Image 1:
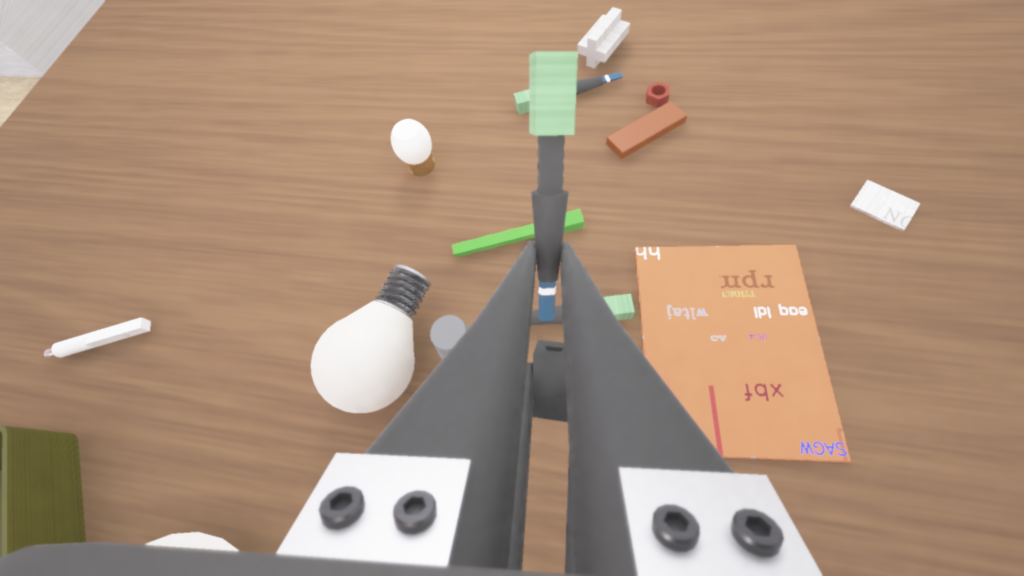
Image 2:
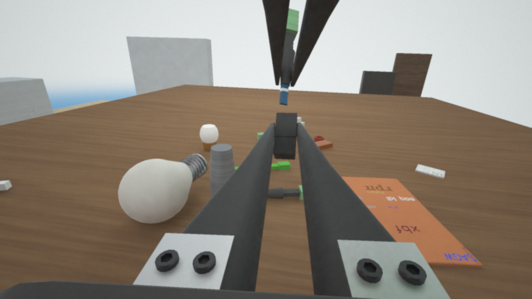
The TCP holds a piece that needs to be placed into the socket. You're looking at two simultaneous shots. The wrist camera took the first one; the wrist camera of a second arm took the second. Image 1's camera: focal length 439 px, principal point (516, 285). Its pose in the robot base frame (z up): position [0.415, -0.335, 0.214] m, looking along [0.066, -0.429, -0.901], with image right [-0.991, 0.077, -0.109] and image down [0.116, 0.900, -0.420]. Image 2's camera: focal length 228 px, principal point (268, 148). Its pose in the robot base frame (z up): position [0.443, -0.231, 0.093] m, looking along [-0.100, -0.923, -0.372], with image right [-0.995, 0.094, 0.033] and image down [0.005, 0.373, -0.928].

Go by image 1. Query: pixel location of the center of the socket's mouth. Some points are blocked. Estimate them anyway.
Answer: (554, 348)

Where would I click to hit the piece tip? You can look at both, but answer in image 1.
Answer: (547, 319)

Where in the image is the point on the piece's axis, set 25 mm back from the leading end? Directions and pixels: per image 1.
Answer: (548, 255)

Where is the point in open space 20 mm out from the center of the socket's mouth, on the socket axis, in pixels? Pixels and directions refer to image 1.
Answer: (555, 300)

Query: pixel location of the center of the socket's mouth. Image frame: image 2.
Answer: (287, 116)

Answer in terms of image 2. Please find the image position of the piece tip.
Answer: (283, 104)

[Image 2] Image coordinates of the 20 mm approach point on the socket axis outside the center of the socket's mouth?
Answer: (288, 91)

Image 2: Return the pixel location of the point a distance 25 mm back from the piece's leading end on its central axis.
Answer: (285, 75)

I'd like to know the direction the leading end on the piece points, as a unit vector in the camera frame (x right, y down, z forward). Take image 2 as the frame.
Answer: [-0.09, 0.94, -0.34]

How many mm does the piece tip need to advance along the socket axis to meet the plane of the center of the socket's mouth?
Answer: 10.8 mm

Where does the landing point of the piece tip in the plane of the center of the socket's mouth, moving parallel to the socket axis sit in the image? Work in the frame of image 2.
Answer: (282, 117)

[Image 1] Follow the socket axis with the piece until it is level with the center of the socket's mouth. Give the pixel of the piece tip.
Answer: (546, 344)

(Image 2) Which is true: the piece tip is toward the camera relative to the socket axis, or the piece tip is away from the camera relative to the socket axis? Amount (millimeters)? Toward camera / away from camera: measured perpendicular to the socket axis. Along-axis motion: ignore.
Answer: away, 2.5 mm

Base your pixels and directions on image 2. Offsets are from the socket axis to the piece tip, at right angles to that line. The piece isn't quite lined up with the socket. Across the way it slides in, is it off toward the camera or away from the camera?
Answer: away

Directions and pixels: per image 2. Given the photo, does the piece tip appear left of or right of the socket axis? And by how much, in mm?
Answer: left, 3.0 mm

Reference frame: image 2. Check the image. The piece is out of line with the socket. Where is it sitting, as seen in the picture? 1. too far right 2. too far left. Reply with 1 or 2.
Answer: 2

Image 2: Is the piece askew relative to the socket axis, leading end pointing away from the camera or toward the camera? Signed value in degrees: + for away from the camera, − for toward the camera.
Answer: 0.0

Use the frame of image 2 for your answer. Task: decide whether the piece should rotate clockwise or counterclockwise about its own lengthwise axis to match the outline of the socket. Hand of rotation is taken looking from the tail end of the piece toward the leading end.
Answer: clockwise

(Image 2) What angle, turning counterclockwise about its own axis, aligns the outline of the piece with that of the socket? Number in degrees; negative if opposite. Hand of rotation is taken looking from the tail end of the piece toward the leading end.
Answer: -19.9

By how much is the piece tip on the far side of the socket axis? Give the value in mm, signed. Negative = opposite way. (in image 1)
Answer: +2.7
